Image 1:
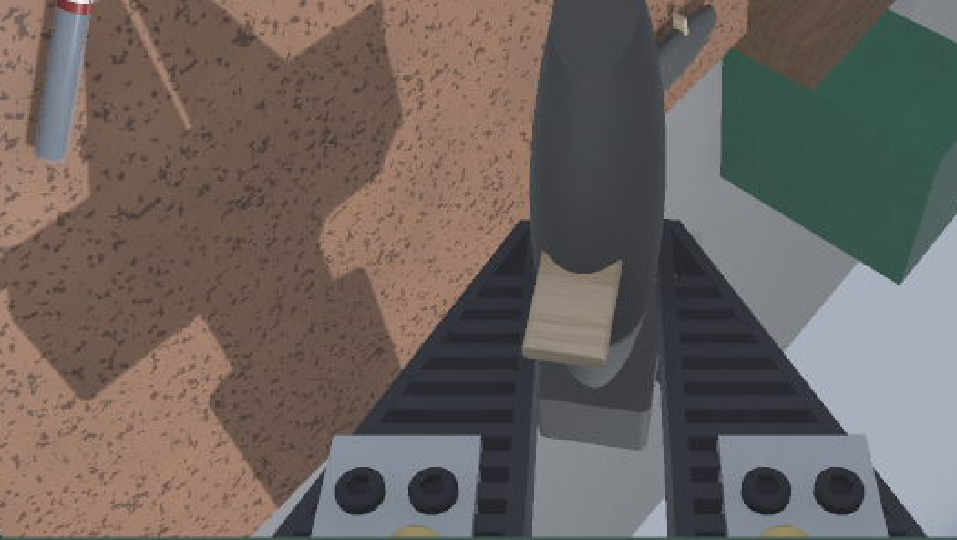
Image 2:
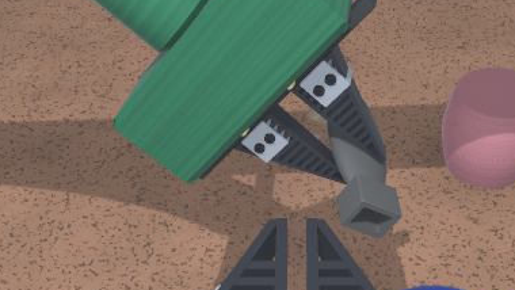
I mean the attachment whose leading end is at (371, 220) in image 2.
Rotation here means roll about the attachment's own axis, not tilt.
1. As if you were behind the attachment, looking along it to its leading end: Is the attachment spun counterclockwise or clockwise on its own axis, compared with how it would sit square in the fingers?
clockwise

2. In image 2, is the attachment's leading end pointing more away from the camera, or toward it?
toward

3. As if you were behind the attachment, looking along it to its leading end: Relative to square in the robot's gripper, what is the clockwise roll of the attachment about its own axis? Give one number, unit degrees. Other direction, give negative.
9
